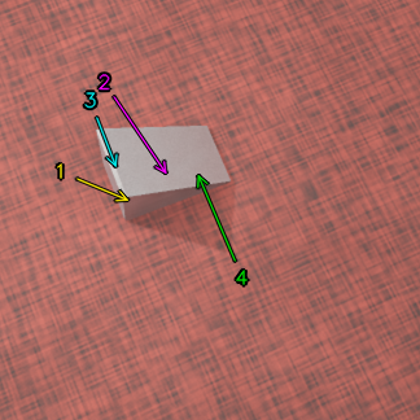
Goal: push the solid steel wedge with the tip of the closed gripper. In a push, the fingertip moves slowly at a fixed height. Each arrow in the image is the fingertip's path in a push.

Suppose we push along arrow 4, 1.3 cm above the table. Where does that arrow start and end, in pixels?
From [235, 260] to [198, 176]

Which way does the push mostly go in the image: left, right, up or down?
up

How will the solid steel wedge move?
It slides, and turns counterclockwise by about 25° (seen from above).
